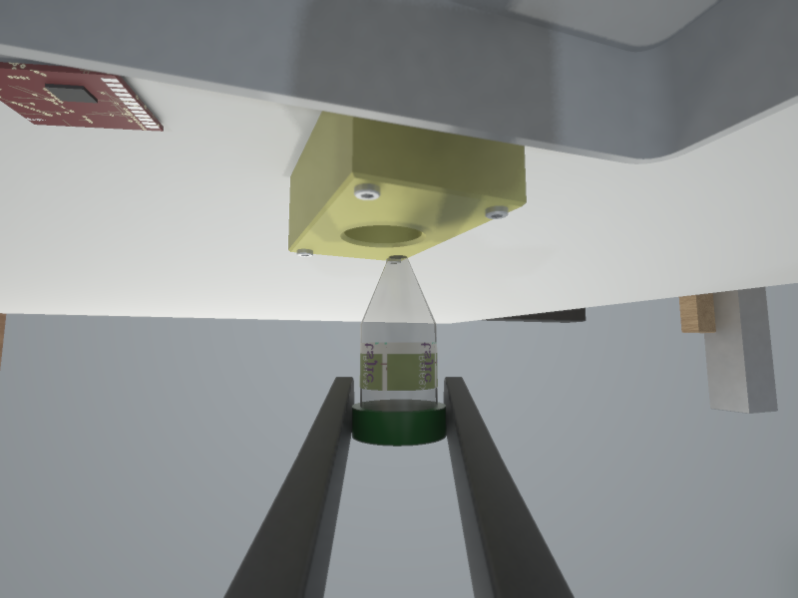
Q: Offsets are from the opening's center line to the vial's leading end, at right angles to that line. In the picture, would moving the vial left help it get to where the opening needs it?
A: Yes

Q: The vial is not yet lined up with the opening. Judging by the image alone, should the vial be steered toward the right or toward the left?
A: Toward the left
